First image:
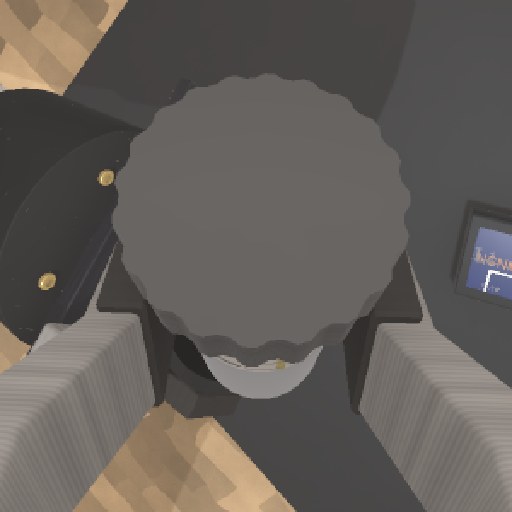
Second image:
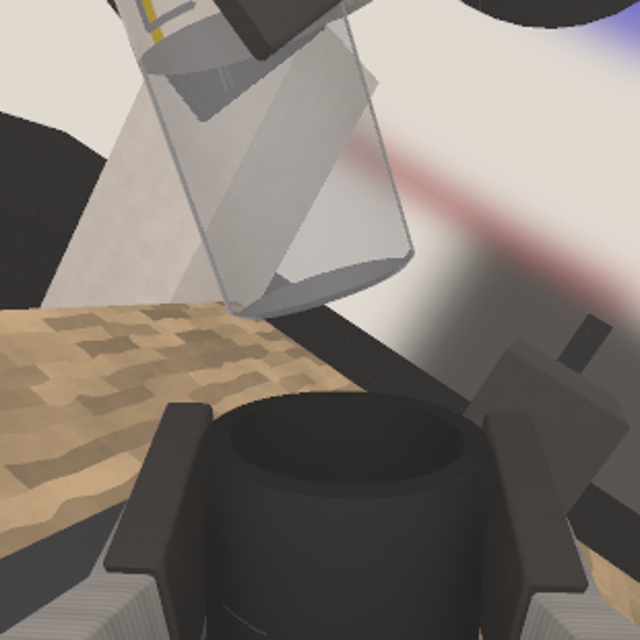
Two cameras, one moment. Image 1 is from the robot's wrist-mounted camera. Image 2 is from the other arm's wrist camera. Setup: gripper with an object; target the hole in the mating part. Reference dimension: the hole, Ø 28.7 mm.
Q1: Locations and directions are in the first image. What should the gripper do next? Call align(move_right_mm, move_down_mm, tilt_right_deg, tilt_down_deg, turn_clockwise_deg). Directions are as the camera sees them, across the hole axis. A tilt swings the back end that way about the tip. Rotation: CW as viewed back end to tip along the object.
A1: align(-10.8, -1.2, -5, 18, 0)
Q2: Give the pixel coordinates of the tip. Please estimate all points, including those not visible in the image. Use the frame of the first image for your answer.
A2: [260, 329]
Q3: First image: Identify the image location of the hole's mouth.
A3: [223, 317]
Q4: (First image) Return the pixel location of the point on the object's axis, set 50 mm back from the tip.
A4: [260, 244]
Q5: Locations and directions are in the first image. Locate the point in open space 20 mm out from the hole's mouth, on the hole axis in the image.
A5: [208, 325]
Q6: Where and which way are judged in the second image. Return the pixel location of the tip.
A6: [322, 286]
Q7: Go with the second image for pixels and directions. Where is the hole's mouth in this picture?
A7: [346, 432]
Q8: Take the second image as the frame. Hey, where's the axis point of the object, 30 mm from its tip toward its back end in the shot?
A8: [250, 62]
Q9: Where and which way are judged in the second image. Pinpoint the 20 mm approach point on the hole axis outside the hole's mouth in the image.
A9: [349, 271]
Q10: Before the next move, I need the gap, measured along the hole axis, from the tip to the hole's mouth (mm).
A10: 16.7 mm
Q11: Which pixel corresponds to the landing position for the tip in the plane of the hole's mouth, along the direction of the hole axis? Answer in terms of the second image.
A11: [321, 405]
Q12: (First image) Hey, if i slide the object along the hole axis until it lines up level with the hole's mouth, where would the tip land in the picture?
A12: [266, 322]
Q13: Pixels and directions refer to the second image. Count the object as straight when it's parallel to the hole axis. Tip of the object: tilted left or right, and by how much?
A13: Right by 19°
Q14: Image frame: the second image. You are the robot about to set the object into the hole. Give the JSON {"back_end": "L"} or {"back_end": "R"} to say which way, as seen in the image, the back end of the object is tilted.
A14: {"back_end": "L"}
